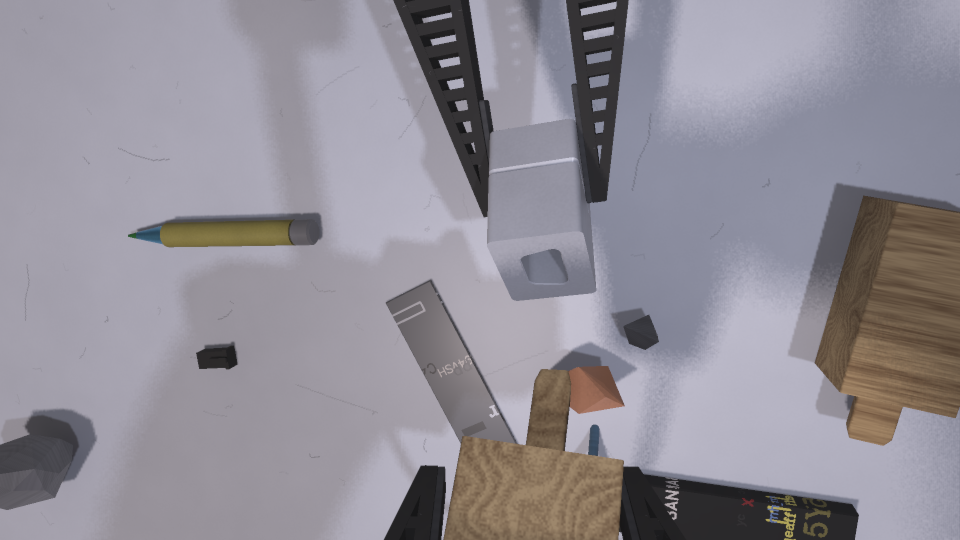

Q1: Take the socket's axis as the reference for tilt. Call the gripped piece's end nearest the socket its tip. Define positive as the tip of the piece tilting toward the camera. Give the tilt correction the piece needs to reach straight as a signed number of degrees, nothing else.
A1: -4
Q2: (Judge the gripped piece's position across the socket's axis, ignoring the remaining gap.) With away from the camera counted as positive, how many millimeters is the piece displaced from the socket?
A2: 1.0 mm
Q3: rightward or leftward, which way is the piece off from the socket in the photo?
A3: rightward
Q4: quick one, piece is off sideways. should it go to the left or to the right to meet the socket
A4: to the left
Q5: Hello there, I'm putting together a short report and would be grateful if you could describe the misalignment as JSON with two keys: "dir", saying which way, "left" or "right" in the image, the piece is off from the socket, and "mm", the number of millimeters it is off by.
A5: {"dir": "right", "mm": 1.7}
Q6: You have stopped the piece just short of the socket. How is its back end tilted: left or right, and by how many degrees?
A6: Left, 9°
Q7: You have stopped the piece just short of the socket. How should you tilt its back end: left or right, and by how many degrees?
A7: Right, 9°
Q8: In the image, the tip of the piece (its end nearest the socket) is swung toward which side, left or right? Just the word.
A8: right
